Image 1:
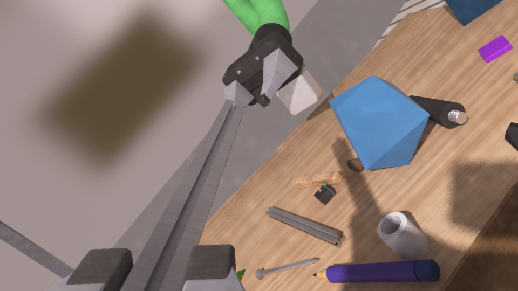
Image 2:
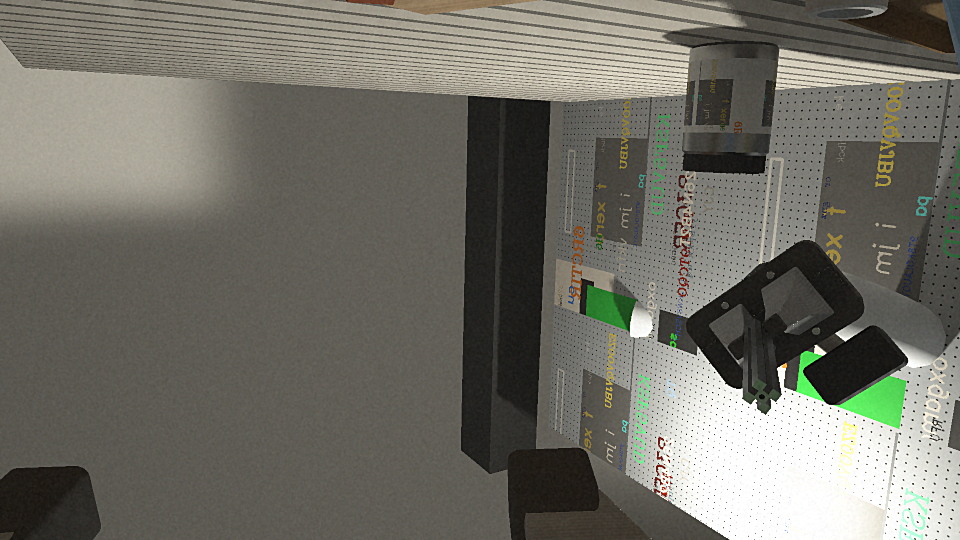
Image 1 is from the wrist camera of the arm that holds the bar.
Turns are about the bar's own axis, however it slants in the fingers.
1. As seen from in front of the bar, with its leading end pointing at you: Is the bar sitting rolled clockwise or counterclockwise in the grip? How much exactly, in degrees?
Counterclockwise, 18.6 deg
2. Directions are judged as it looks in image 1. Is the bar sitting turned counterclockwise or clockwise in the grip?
Clockwise
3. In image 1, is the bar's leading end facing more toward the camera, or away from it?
Away
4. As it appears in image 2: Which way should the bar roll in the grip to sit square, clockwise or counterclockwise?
Clockwise
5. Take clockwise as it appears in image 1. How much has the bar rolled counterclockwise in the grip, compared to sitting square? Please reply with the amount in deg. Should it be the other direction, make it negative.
-18.6
